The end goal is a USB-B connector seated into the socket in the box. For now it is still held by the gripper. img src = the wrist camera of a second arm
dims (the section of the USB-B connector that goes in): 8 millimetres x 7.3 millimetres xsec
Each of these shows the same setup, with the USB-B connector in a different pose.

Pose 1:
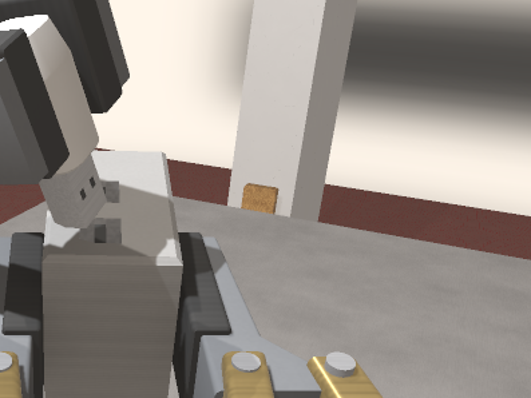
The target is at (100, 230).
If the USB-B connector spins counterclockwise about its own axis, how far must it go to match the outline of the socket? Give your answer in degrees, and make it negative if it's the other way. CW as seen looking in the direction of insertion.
27
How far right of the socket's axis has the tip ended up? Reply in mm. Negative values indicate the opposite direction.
-3.8
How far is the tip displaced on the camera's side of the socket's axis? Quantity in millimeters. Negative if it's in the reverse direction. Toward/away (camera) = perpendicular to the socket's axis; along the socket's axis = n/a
6.3
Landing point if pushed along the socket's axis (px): (79, 249)

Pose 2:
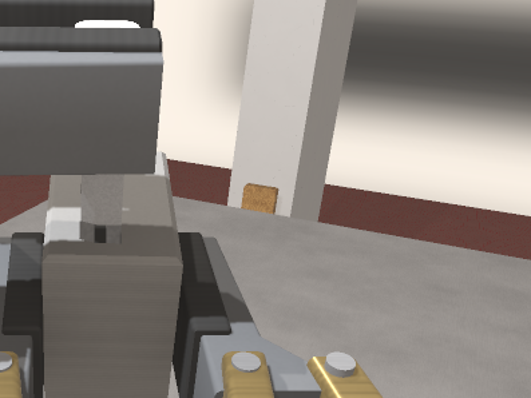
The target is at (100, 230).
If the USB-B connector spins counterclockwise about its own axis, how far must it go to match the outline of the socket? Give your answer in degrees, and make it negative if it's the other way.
0
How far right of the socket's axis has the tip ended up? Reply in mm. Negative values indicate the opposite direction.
0.0
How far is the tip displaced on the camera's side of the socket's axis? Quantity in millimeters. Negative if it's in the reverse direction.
0.0
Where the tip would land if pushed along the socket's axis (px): (100, 230)
